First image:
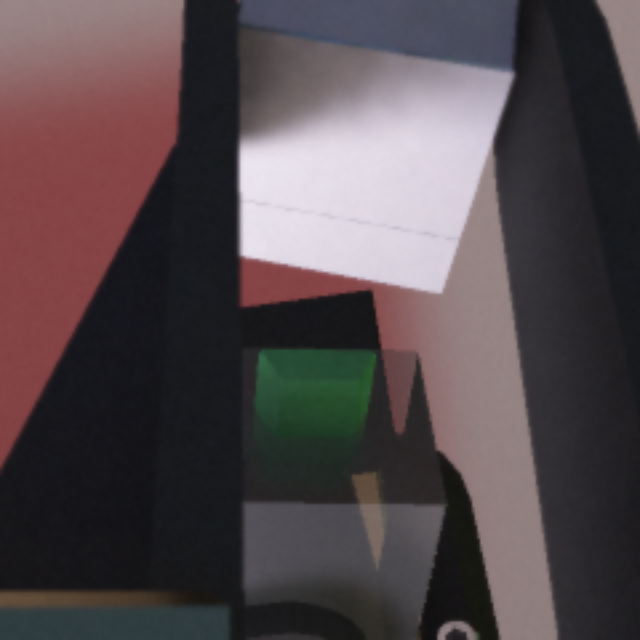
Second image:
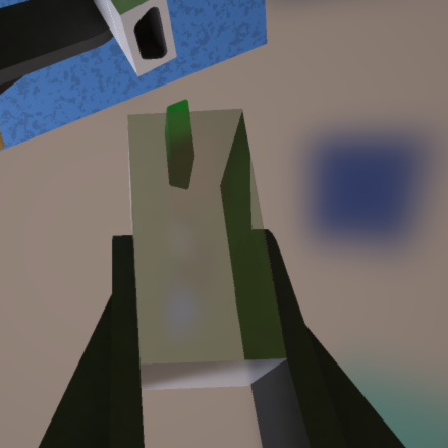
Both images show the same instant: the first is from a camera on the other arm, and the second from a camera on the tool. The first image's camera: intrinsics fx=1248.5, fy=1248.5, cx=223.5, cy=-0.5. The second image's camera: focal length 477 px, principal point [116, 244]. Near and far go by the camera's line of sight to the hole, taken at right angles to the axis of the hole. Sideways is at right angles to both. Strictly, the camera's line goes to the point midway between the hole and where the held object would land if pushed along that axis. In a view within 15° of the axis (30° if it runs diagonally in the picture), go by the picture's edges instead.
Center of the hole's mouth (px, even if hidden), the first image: [344, 221]
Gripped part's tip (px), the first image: [319, 364]
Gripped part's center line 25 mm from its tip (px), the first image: [293, 572]
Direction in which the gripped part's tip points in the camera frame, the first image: [0.04, -0.84, -0.54]
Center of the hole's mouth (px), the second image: [150, 37]
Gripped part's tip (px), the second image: [175, 119]
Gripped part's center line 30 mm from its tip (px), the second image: [196, 326]
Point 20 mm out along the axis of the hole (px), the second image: [209, 128]
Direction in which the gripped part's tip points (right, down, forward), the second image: [-0.03, -0.91, 0.42]
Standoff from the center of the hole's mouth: 15.9 mm
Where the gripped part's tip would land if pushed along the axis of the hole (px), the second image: [132, 48]
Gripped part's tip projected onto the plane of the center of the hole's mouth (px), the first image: [334, 267]
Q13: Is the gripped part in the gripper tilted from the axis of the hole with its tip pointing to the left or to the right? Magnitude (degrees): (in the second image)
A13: Right, 19°
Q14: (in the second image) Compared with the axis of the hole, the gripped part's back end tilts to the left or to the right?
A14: Left
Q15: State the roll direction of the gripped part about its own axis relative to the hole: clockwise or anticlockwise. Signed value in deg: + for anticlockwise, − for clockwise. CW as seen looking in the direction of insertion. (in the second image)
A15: -12
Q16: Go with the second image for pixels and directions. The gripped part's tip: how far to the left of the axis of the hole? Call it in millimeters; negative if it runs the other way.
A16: +3.2
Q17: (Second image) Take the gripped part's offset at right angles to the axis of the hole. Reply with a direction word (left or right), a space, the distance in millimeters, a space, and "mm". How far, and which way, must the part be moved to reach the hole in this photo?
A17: right 3.2 mm
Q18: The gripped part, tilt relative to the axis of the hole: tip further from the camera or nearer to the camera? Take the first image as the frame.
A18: Further
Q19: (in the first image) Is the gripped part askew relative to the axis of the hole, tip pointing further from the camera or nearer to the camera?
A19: Further
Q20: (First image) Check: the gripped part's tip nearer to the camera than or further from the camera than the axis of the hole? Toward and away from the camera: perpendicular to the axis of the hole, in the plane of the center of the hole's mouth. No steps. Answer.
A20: Nearer
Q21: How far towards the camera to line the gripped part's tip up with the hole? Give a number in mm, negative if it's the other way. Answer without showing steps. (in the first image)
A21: -3.2
